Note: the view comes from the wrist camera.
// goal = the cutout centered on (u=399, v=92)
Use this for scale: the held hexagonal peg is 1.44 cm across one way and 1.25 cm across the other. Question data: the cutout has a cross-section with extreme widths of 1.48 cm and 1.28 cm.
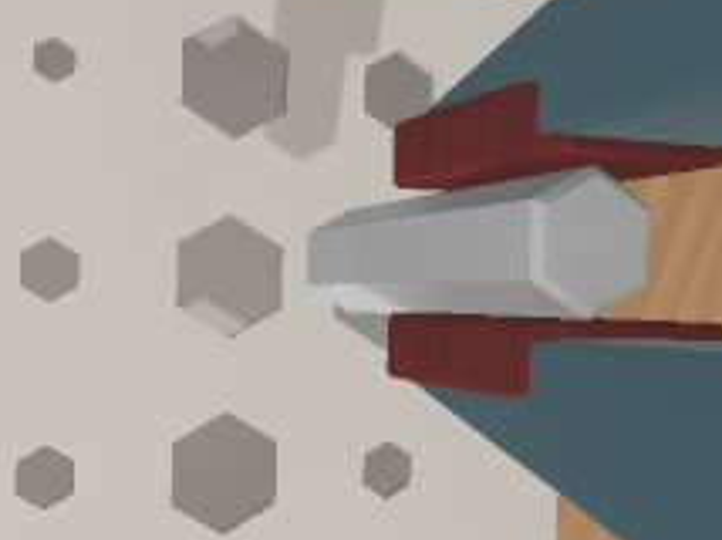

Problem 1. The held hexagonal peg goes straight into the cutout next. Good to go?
No. Move the held hexagonal peg 23.1 mm toward the top of the picture and 28.7 mm further from the camera. Then guide it straight in.

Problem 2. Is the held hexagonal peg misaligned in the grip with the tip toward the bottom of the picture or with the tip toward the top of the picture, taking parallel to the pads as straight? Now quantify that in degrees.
0 degrees
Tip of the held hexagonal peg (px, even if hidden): [346, 260]
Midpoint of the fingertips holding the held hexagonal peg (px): [459, 253]
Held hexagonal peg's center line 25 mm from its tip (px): [422, 255]
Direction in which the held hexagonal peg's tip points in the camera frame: [-0.32, -0.03, 0.95]
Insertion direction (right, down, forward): [-0.32, -0.04, 0.95]
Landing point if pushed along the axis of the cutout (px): [280, 265]
